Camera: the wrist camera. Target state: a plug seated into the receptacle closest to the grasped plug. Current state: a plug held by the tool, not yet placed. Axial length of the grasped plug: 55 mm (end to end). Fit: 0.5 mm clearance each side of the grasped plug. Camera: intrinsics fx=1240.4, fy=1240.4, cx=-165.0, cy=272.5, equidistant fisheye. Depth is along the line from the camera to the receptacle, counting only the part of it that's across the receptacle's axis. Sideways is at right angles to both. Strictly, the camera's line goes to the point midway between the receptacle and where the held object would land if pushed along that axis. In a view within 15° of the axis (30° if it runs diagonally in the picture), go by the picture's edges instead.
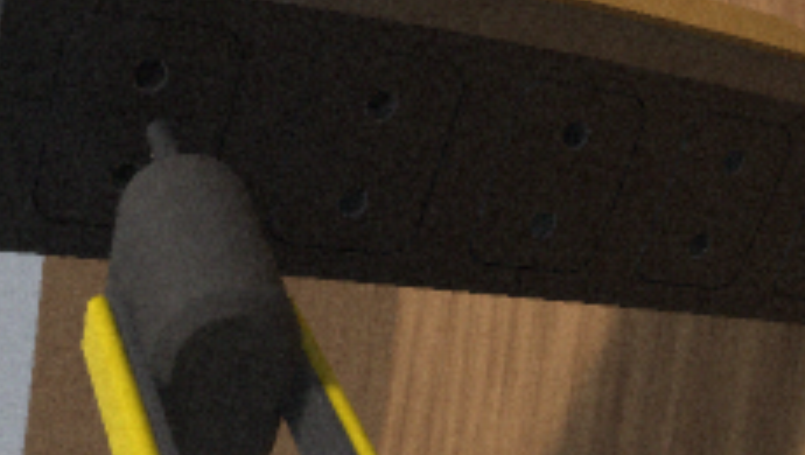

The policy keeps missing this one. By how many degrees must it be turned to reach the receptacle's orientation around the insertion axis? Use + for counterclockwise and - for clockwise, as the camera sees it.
-5.4°

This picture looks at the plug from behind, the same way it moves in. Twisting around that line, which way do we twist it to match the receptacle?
Clockwise.

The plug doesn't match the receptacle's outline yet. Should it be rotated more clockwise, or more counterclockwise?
It should be rotated more clockwise.

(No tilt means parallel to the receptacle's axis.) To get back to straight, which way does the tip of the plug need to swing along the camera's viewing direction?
Away from the camera

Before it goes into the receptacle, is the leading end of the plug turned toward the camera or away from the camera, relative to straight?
toward

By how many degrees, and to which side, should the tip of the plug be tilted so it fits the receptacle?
4.4° to the left

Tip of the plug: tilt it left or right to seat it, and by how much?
Left by 4.4°

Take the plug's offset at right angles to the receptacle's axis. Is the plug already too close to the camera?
No

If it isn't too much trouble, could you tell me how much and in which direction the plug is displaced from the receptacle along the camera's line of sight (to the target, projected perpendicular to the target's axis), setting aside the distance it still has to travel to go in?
3.3 mm away from the camera

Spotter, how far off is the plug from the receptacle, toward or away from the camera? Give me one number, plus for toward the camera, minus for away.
-3.3 mm

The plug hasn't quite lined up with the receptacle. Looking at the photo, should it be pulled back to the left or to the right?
It should be pulled back to the right.
